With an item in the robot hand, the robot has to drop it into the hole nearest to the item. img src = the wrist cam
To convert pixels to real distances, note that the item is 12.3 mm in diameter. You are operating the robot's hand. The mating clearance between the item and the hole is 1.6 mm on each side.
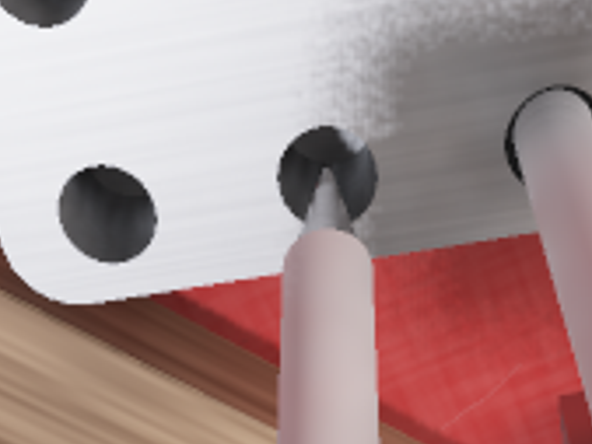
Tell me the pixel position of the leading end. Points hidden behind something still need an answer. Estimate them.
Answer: (327, 171)

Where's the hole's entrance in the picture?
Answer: (327, 178)

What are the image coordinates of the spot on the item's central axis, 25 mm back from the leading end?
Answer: (327, 270)

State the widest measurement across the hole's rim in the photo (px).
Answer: 102 px

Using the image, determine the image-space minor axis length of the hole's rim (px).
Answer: 100 px

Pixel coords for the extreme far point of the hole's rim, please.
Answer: (326, 228)

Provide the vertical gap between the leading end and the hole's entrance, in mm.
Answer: 8.4 mm

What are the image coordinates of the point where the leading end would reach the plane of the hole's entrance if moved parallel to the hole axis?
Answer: (327, 151)

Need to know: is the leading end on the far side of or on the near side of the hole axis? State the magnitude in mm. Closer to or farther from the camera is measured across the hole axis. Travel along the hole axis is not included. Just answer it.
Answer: Near side, 4.1 mm

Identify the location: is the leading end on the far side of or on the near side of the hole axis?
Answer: Near side

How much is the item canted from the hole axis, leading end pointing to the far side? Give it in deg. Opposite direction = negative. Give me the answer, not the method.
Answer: -10

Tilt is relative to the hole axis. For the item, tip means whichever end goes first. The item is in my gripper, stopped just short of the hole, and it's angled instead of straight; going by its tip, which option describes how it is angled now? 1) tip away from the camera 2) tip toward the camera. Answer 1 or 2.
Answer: 2

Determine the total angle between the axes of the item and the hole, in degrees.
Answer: 10 deg
